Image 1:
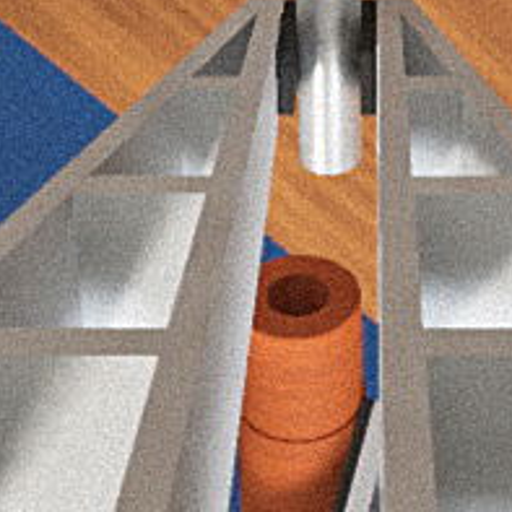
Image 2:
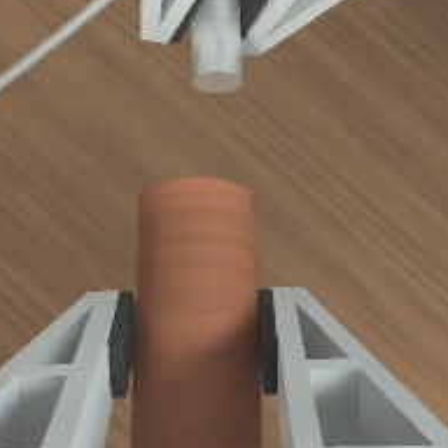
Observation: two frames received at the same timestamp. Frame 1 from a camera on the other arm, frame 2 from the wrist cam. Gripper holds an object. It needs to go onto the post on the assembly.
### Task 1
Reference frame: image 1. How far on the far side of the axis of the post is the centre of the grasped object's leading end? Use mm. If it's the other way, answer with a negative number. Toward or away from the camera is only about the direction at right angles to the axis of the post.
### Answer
-1.9
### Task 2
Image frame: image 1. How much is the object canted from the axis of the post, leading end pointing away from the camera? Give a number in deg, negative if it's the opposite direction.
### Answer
0.0
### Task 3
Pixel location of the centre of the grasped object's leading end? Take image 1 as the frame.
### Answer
(297, 294)
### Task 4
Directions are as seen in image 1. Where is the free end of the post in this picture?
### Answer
(330, 155)
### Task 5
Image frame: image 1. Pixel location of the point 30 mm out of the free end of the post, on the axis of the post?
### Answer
(333, 340)
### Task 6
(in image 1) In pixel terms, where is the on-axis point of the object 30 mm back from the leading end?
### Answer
(302, 464)
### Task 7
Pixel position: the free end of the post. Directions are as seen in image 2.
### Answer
(217, 82)
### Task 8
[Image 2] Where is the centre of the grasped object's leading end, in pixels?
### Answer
(194, 195)
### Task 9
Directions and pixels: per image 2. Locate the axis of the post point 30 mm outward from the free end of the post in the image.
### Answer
(220, 263)
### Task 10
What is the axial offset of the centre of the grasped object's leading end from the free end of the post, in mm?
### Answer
20.3 mm
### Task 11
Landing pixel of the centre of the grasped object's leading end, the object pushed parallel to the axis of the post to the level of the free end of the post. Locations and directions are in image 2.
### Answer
(193, 73)
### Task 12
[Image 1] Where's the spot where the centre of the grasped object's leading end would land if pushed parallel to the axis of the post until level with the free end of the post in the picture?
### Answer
(294, 165)
